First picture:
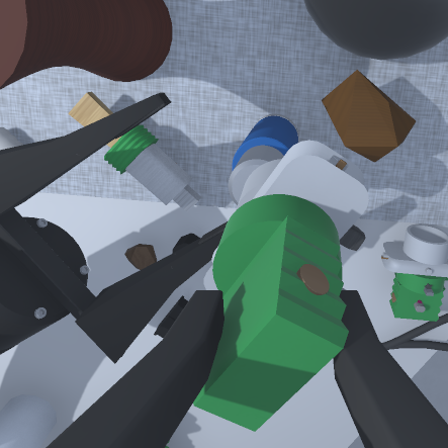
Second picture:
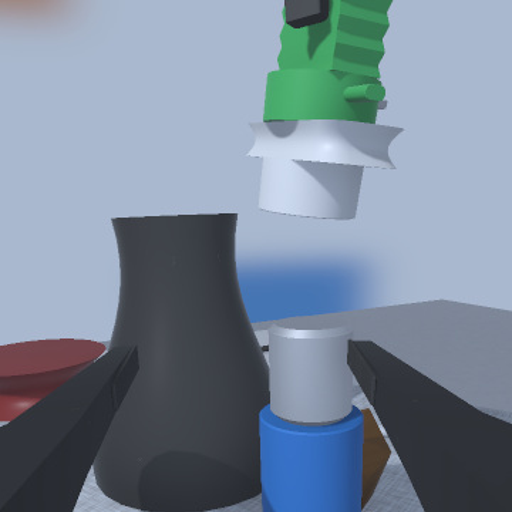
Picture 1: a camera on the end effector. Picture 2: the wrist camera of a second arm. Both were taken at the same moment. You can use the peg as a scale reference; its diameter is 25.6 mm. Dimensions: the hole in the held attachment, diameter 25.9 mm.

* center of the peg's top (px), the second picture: (310, 322)
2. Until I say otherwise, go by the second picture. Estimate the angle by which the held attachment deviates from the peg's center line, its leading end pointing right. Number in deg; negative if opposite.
-8.1
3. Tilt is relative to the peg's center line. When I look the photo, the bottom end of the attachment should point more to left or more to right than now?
right
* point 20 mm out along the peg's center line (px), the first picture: (250, 206)
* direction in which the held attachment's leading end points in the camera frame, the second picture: [-0.09, 0.93, 0.36]
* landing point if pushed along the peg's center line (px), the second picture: (306, 312)
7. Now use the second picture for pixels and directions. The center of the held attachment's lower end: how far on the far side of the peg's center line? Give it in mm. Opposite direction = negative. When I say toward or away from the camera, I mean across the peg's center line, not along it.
17.0
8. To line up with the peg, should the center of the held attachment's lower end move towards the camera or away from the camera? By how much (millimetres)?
towards, 17.0 mm
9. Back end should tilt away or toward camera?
away
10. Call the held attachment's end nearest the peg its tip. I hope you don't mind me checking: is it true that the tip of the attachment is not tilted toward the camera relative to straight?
Yes
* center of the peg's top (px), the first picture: (256, 188)
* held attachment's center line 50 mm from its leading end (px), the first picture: (272, 314)
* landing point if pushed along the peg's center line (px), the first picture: (290, 170)
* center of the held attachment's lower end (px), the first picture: (287, 198)
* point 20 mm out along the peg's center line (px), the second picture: (310, 255)
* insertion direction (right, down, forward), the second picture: [0.04, 0.96, 0.26]
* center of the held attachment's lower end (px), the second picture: (306, 212)
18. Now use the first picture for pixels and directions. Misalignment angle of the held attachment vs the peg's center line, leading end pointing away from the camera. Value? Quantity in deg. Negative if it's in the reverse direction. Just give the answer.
-9.4
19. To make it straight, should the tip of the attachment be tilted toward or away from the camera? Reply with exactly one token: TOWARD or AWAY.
AWAY
